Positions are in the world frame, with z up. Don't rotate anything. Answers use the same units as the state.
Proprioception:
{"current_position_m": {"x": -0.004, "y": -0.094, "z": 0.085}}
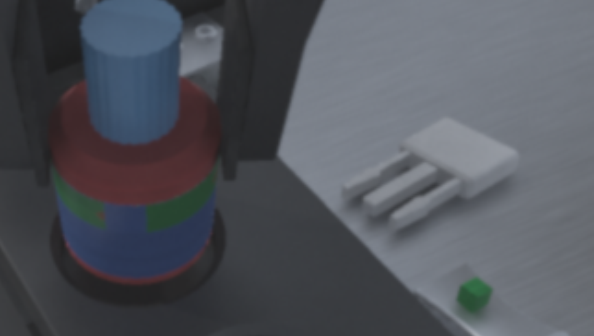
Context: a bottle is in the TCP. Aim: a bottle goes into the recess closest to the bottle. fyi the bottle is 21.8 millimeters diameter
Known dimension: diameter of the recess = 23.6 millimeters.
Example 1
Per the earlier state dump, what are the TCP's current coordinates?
{"x": -0.004, "y": -0.094, "z": 0.085}
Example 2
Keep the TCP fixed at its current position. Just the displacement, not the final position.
{"x": 0.000, "y": 0.000, "z": 0.000}
